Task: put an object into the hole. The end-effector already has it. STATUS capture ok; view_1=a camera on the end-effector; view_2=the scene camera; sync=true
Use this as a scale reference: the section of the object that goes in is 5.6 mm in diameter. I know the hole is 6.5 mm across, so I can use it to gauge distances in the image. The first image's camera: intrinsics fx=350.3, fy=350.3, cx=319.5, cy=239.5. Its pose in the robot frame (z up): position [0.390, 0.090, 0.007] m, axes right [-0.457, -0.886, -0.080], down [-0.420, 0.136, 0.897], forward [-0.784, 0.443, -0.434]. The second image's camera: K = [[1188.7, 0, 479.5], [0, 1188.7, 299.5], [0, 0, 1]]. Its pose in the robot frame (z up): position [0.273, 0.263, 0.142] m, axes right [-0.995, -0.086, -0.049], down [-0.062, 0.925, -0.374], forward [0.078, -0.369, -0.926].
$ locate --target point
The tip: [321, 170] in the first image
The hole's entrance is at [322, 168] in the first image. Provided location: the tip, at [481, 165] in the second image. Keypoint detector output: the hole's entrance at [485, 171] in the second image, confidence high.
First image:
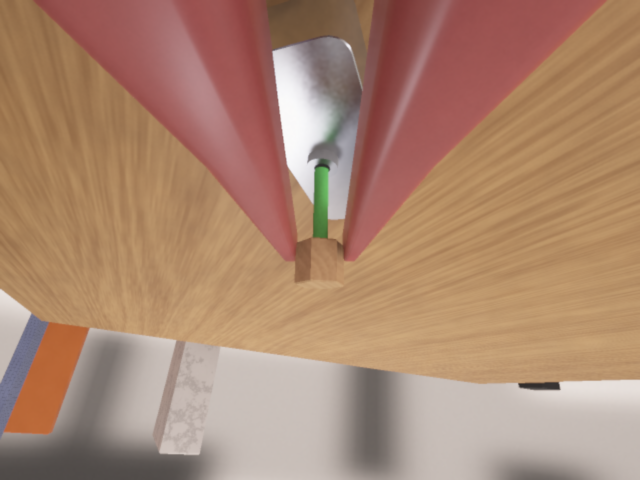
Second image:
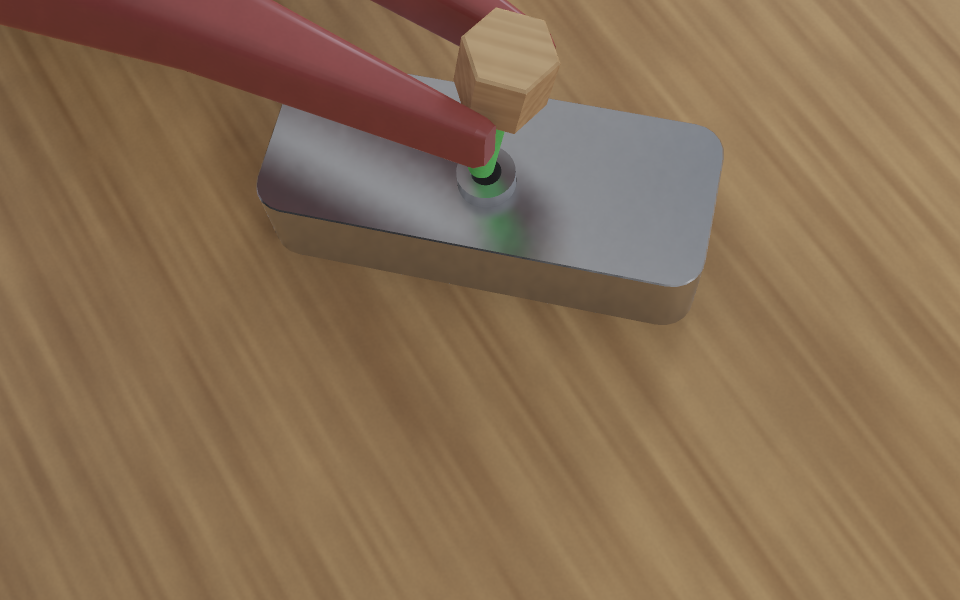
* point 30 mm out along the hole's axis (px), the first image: [315, 236]
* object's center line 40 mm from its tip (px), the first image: [319, 271]
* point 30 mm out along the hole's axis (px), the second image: [478, 94]
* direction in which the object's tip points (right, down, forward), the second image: [-0.12, 0.34, 0.93]
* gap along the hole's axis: 1.7 mm
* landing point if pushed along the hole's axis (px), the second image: [481, 169]
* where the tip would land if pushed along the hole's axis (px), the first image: [321, 167]

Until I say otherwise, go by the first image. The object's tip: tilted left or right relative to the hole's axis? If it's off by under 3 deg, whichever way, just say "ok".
left

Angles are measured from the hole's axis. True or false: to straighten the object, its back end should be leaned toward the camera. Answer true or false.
true

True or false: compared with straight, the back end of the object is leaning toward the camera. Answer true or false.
false

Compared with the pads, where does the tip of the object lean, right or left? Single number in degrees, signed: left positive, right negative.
-1

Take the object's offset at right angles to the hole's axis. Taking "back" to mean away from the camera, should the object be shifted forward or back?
back

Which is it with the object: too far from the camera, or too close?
Too close to the camera, 1.0 mm.

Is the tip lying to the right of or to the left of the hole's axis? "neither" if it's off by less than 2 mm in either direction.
neither

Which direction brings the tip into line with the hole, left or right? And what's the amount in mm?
right, 0.2 mm

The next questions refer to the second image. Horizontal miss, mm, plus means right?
-0.9 mm

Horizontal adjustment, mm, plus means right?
0.9 mm

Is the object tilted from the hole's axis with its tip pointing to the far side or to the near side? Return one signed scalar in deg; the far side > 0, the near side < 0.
3
